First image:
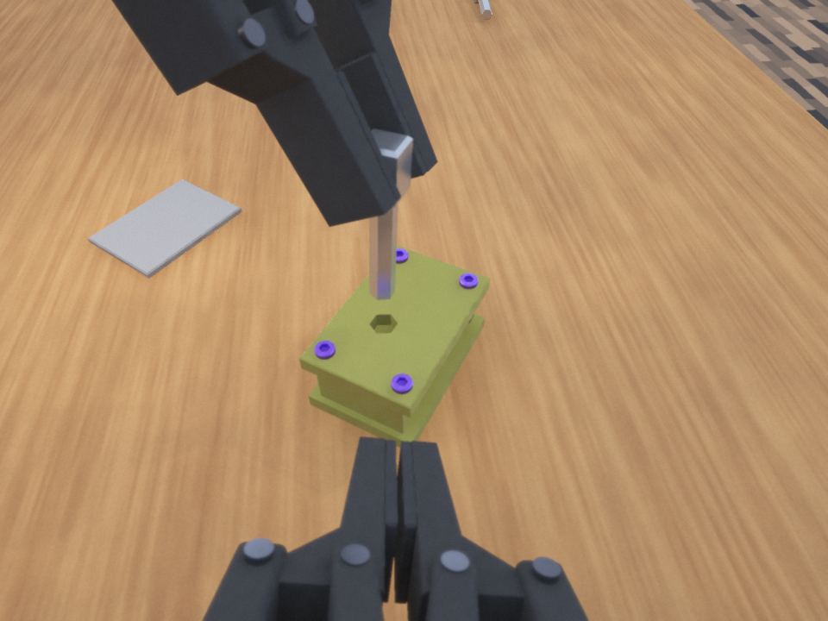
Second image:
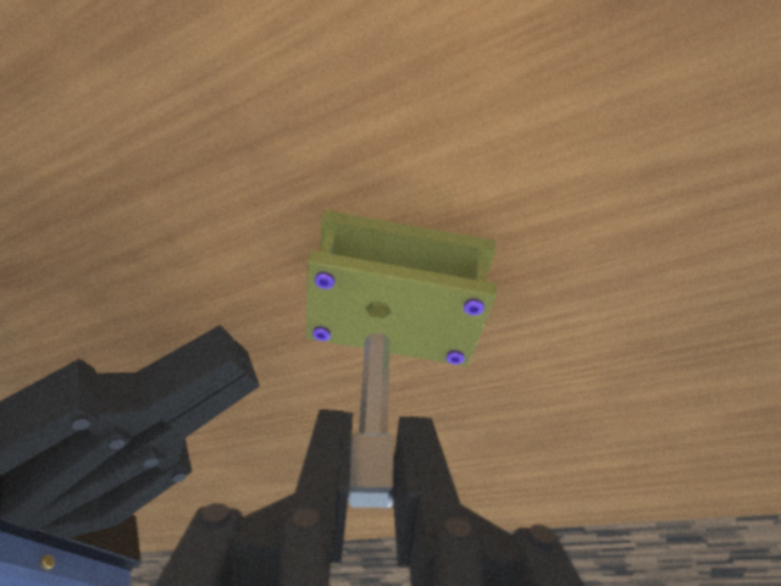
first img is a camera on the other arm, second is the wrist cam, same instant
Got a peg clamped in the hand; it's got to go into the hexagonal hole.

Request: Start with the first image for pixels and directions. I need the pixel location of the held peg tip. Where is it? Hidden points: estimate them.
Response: [382, 292]
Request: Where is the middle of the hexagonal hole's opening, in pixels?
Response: [383, 323]
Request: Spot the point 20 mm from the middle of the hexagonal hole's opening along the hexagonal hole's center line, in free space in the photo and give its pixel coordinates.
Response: [380, 277]
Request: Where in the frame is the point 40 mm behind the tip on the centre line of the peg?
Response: [384, 169]
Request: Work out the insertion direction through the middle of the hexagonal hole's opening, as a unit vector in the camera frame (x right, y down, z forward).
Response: [0.00, 0.67, 0.75]
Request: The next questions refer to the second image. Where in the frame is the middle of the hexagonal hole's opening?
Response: [378, 310]
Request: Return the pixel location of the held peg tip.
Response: [377, 339]
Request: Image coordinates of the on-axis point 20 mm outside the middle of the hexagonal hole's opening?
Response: [368, 361]
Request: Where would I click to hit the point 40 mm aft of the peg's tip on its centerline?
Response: [371, 468]
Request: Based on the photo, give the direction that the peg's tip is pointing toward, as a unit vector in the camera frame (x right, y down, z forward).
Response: [0.02, -0.73, 0.68]
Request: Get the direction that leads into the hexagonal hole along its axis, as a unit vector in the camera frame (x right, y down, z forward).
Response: [0.12, -0.72, 0.69]
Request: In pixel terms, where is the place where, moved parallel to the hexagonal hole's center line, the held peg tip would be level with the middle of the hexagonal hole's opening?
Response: [382, 309]
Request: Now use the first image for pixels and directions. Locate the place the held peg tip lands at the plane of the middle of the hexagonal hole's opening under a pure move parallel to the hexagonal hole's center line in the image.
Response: [383, 319]
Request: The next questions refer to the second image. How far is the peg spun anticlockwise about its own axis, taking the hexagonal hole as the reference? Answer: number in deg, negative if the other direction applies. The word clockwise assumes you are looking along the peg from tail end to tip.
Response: 7.9
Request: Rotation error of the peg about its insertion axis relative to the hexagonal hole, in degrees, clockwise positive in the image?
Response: -7.9
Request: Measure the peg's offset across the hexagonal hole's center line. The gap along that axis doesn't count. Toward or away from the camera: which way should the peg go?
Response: Away from the camera
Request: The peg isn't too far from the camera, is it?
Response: No, it isn't.
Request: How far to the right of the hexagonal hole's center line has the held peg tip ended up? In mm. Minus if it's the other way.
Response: 1.3
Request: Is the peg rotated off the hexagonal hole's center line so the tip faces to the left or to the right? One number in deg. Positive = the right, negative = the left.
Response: -5.7
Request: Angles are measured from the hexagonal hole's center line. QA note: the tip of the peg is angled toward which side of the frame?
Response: Left
